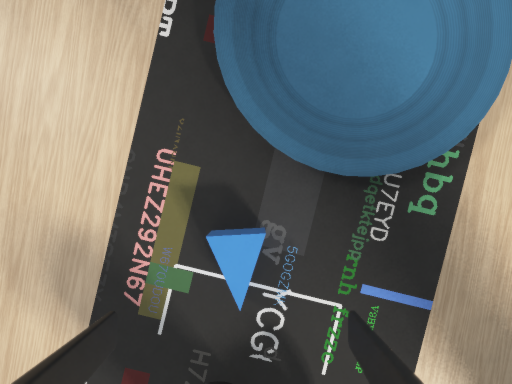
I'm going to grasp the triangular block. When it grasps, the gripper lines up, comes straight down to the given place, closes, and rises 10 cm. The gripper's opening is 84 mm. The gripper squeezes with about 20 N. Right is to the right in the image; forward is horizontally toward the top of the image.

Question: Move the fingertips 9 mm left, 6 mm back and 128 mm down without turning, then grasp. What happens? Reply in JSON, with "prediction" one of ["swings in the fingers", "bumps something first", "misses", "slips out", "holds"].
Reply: {"prediction": "holds"}

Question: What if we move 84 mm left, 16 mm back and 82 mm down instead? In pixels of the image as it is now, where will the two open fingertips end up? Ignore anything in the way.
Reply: [38, 296] and [174, 295]
